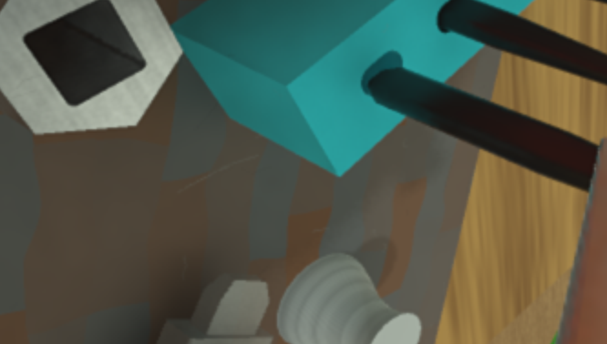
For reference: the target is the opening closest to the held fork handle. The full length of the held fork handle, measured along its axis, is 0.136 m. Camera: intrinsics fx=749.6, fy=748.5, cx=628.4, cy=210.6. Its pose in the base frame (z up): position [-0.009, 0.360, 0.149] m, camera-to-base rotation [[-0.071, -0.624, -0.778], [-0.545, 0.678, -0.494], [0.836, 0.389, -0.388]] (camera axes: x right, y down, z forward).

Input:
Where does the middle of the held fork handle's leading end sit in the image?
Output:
(378, 80)
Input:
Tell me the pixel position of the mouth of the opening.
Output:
(382, 73)
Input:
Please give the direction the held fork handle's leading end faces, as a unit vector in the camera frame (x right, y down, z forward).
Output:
[-0.78, -0.34, 0.52]
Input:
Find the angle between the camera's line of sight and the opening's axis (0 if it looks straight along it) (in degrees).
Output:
47°
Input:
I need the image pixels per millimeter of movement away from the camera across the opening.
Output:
3.6
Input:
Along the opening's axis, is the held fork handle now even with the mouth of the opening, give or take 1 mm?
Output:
yes
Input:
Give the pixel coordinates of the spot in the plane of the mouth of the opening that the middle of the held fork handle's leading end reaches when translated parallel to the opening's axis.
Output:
(375, 79)
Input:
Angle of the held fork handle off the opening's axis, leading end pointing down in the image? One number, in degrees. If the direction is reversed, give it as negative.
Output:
1
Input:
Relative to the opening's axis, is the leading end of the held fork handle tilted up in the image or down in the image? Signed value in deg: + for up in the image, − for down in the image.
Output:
-1
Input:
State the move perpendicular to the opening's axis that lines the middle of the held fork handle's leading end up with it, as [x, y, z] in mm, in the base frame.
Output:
[0.1, -2.0, 0.0]
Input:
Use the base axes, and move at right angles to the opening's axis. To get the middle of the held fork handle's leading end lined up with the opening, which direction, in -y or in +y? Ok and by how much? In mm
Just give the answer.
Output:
-y, 2 mm
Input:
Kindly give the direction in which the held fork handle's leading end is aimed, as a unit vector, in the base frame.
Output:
[-0.13, -0.06, -0.99]
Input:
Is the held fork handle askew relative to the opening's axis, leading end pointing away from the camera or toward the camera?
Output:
away
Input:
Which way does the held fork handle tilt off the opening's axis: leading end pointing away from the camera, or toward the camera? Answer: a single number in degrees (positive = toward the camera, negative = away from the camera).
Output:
-8
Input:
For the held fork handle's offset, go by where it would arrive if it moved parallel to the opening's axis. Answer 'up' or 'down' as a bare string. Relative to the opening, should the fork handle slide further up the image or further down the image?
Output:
up
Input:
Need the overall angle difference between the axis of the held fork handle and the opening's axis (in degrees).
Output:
8°
